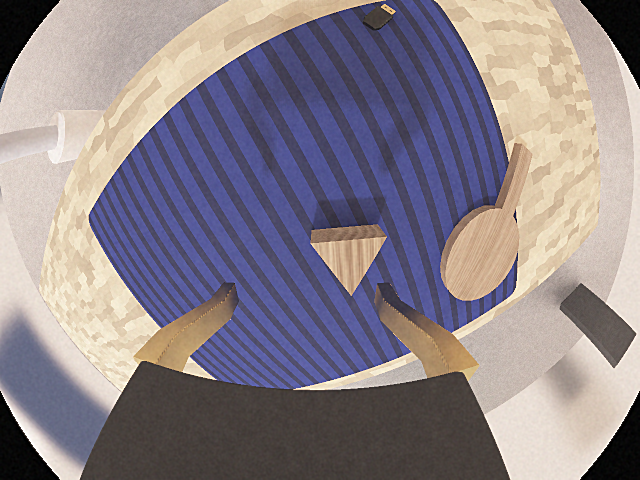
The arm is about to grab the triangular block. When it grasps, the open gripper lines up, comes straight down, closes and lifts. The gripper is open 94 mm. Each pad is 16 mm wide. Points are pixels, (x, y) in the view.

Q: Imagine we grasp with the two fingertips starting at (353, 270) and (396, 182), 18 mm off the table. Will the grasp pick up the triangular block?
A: No
